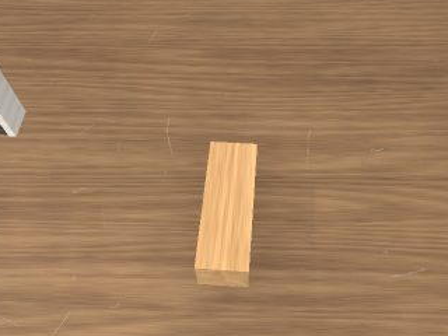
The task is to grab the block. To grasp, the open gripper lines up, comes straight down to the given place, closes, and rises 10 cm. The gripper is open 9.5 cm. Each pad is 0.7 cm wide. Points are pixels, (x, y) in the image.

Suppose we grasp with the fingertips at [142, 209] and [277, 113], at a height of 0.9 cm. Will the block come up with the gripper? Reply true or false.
false
